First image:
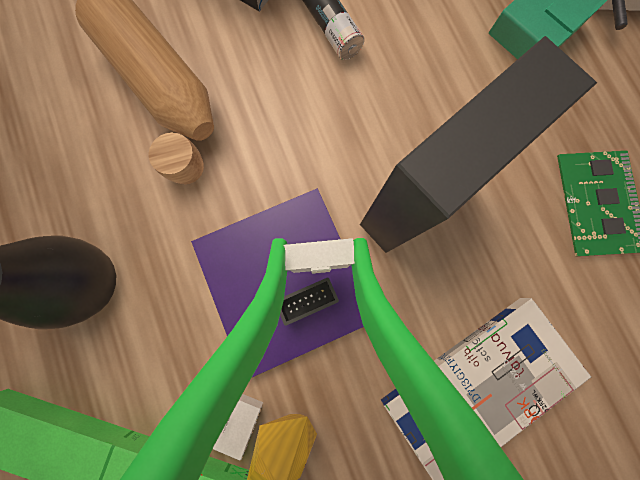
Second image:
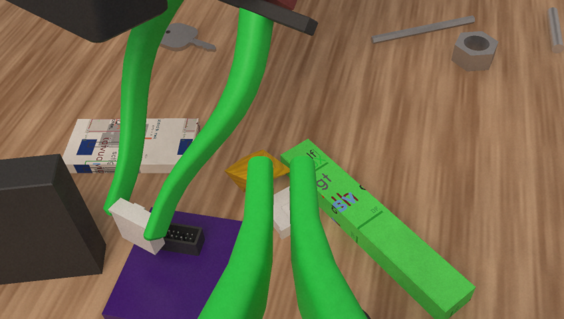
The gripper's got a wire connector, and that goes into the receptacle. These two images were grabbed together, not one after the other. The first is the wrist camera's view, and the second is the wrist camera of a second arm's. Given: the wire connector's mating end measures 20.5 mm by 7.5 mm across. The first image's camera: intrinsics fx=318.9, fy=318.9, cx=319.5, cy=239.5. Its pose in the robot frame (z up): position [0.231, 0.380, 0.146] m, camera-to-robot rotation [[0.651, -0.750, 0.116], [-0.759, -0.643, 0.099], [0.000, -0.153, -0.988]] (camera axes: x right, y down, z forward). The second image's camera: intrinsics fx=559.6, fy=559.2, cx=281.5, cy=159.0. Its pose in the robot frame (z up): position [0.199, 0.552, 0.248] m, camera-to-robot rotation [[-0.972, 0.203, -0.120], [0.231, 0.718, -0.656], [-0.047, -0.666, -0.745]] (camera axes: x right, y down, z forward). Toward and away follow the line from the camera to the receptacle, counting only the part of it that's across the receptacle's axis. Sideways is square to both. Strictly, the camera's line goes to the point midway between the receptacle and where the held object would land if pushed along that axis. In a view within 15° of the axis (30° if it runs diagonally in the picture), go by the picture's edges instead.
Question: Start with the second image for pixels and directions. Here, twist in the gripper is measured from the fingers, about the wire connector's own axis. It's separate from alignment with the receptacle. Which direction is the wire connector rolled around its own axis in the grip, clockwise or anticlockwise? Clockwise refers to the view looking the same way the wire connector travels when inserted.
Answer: Anticlockwise
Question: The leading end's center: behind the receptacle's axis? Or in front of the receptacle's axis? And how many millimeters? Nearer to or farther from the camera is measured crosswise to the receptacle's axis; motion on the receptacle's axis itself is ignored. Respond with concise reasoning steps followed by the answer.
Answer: Leading end at (143, 240), receptacle at (176, 232)
Gap along the axis ≈ 7.8 mm
Pushed straight in, it lands at (147, 249)
Its miss has a component of 5.3 px toward the viewer
Scale that way ≈ 1.61 px/mm
Offset = 5.3 / 1.61 = 3.3 mm
=> 3.3 mm in front
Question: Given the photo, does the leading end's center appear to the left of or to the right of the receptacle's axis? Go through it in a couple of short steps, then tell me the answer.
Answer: Leading end at (143, 240), receptacle at (176, 232)
Gap along the axis ≈ 7.8 mm
Pushed straight in, it lands at (147, 249)
Its miss has a component of 33.3 px to the left
Scale that way ≈ 2.06 px/mm
Offset = 33.3 / 2.06 = 16.2 mm
=> Left
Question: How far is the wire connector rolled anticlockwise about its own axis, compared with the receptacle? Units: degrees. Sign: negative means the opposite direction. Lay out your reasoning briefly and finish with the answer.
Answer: Across its leading end, its midline runs from (138, 246) to (148, 235)
Matched to the receptacle, that would run from (140, 247) to (146, 234)
So it's rolled about 18° clockwise
=> -18
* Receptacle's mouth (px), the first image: (306, 301)
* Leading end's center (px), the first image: (319, 260)
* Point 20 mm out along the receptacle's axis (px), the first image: (304, 303)
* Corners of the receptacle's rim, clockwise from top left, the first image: (278, 302), (326, 281), (335, 300), (286, 321)
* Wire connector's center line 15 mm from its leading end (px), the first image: (319, 256)
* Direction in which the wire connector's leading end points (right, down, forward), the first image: [0.00, 0.15, 0.99]
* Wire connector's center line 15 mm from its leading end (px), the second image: (136, 222)
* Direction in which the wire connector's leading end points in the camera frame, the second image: [0.05, 0.67, 0.74]
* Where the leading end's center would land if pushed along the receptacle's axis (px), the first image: (319, 262)
